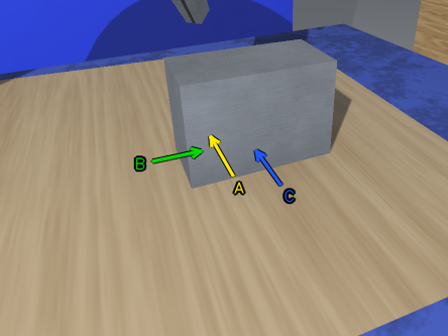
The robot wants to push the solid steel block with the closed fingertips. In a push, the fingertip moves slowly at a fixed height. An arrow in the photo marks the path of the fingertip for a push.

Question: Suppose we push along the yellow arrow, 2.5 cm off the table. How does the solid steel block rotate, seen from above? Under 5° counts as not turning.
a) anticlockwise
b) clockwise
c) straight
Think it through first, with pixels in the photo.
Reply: The push goes from [232, 175] to [211, 137].
In the photo, it goes mostly up.
The center of mass is at [250, 107]. Projected to the push's height, it's at [251, 126].
The push's line passes left of the center of mass.
Pushing up, left of the center of mass, turns it clockwise.
Answer: b
